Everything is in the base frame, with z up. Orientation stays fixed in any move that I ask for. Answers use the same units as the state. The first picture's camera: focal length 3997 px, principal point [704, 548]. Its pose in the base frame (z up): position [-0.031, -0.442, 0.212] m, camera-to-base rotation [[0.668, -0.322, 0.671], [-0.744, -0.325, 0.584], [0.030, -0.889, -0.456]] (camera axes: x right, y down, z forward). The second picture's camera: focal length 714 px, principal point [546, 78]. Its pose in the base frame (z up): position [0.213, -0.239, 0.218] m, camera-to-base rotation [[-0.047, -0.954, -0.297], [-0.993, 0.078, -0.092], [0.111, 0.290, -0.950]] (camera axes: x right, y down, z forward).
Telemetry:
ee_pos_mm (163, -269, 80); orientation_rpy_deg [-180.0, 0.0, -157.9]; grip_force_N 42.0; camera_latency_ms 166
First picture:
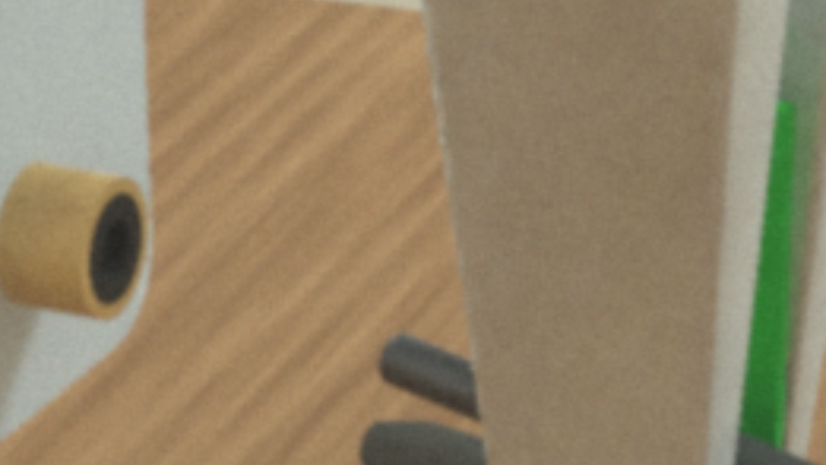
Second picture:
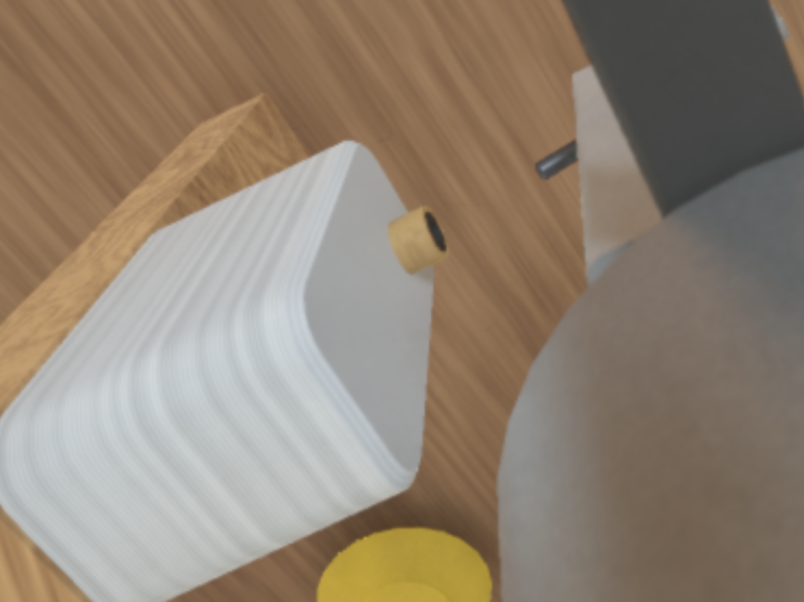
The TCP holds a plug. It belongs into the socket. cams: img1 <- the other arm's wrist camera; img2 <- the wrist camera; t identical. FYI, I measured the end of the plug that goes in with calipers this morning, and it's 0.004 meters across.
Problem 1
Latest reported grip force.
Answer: 42.0 N

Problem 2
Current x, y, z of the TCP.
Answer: (163, -269, 80)
